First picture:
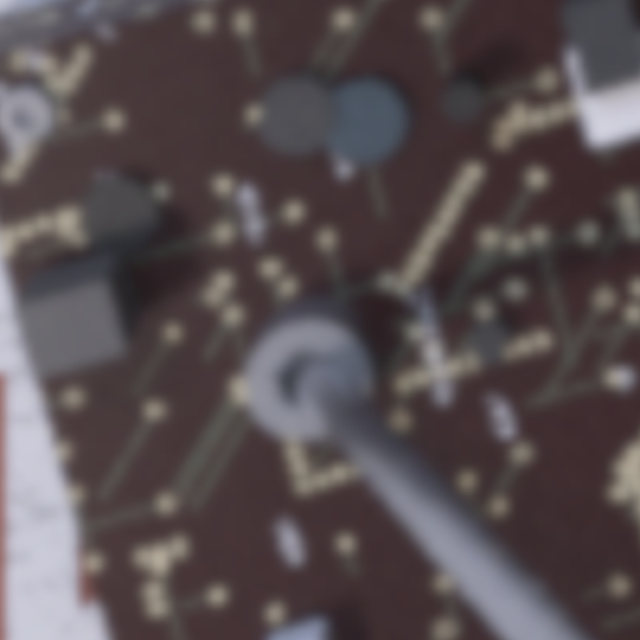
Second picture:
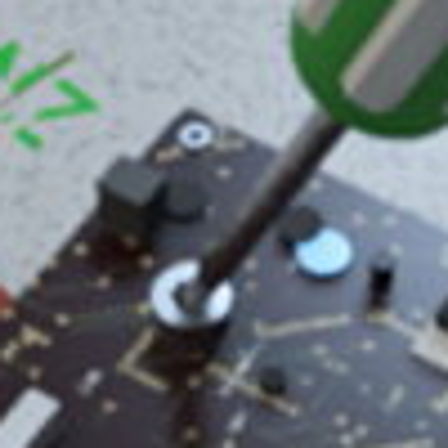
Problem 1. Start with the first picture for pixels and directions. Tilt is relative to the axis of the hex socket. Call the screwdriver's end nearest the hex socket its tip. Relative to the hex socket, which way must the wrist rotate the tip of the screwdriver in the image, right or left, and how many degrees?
Right, 24.1 degrees

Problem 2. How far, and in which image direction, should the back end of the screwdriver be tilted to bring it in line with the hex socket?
24.1° to the left

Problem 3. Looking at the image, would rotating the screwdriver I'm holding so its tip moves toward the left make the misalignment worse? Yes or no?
Yes

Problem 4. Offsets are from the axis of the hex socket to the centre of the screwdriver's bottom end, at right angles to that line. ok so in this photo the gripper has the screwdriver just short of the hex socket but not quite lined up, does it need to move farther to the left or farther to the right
farther to the left

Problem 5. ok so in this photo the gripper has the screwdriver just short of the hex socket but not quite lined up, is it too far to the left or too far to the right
too far to the right

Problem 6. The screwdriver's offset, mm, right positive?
1.0 mm
